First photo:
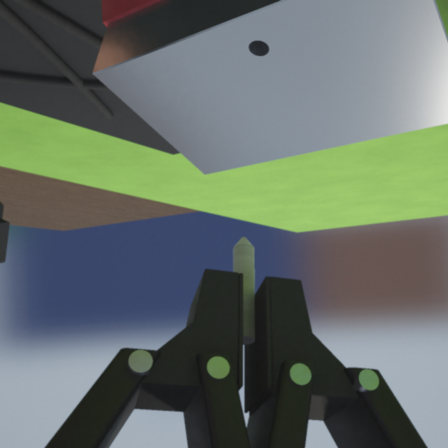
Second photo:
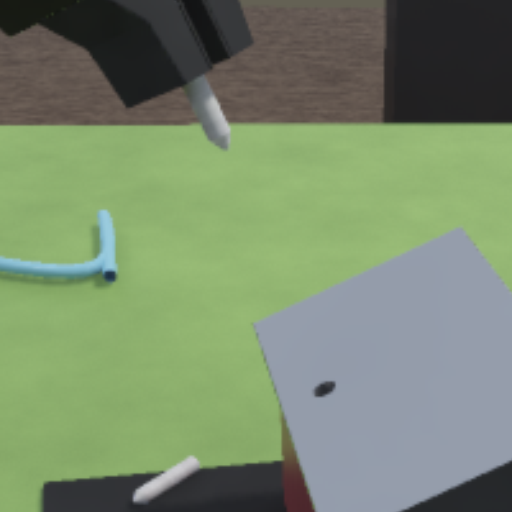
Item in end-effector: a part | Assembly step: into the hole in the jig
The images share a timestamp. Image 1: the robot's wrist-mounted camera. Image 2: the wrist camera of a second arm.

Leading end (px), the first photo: [243, 238]
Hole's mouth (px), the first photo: [258, 48]
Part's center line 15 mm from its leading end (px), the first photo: [243, 290]
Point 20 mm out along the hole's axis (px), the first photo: [248, 103]
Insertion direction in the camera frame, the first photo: [0.15, -0.92, 0.37]
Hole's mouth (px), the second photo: [324, 389]
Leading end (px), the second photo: [227, 149]
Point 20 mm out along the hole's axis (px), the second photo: [291, 321]
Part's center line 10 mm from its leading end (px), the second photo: [204, 103]
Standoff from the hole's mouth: 60.7 mm
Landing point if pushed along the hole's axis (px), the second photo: [334, 376]
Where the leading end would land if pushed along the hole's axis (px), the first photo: [275, 53]
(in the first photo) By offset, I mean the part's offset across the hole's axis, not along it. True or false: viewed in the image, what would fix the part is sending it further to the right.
False
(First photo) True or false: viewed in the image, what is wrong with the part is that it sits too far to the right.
True
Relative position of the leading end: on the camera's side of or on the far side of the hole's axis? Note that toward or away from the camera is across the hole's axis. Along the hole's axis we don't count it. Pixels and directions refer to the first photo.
Far side
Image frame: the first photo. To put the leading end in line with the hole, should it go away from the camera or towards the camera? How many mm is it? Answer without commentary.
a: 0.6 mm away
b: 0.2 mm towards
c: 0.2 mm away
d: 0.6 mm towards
d
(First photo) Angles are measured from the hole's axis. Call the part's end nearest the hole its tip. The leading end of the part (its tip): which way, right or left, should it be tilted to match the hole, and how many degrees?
Right, 8°
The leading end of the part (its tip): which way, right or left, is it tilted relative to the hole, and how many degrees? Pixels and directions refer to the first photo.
Left, 8°
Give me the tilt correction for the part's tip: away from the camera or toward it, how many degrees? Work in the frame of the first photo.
Toward the camera, 8°
